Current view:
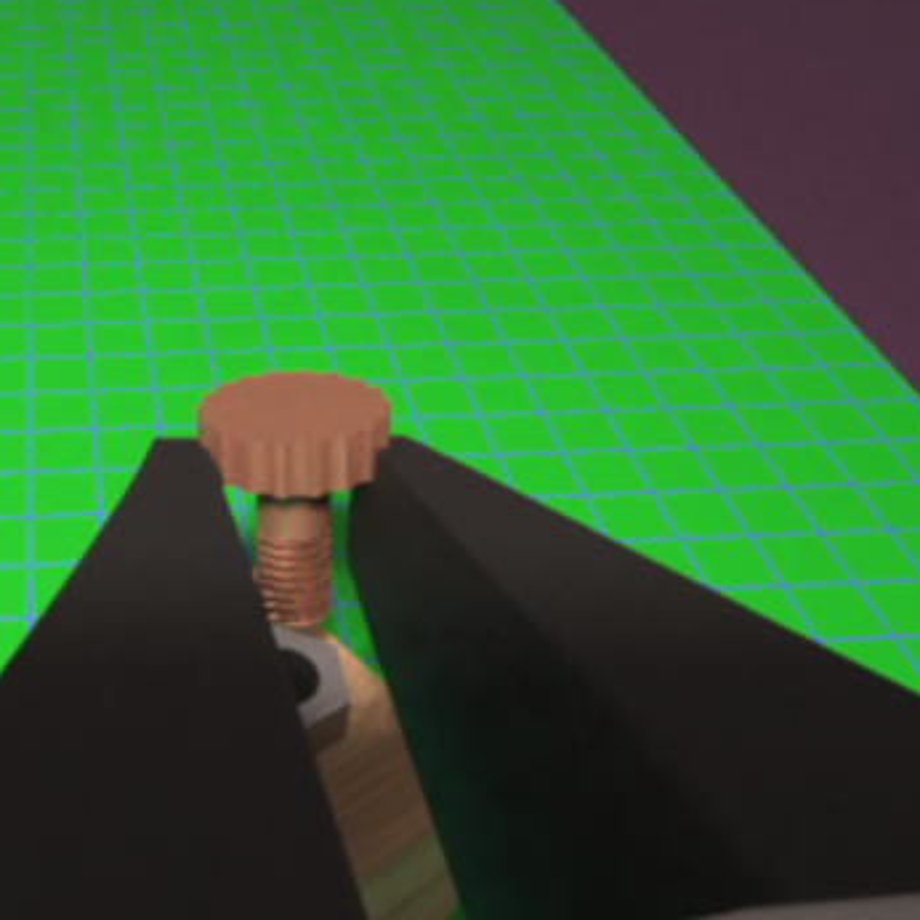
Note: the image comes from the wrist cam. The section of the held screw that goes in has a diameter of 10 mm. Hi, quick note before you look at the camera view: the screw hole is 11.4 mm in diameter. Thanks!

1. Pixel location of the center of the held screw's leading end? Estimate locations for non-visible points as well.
(294,609)

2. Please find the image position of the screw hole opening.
(279,676)

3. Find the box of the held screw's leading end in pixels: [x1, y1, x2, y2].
[258, 591, 330, 628]

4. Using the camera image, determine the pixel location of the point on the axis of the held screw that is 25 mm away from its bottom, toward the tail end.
(292,439)

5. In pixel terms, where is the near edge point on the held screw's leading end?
(291,628)

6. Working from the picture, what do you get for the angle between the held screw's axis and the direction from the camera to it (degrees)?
58°

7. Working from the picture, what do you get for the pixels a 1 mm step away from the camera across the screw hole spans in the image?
5.3

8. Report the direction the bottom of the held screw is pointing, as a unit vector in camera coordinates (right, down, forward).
[0.07, 0.89, 0.46]

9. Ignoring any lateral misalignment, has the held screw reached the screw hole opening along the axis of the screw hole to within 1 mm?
no

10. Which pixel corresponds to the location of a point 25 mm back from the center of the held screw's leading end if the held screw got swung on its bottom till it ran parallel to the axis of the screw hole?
(312,464)

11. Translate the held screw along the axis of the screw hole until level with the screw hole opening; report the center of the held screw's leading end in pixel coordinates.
(286,675)

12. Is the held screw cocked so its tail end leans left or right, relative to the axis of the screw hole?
left

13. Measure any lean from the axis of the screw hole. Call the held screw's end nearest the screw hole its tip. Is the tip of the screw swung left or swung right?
It's swung right.

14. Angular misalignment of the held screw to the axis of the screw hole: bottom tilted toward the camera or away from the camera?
toward

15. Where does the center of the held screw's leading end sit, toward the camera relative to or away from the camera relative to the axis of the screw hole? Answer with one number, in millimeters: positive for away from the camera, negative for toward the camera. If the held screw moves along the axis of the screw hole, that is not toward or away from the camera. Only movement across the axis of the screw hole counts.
+0.3
